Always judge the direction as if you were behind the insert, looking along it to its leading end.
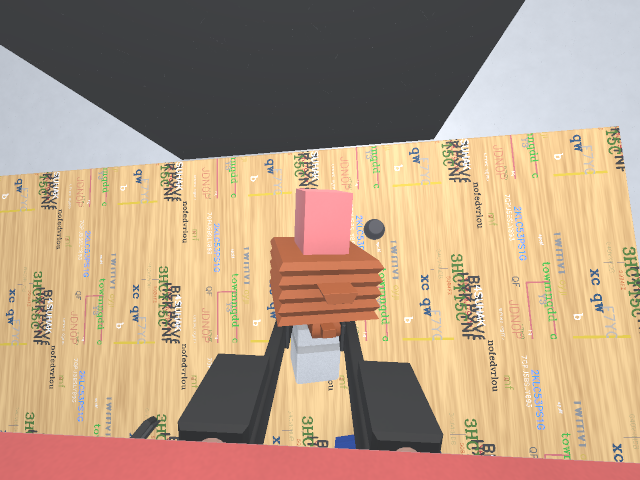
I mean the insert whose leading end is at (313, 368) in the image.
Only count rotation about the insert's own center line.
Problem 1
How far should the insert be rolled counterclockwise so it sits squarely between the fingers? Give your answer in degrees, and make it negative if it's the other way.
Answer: -14
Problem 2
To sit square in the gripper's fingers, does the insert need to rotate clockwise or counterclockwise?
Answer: clockwise
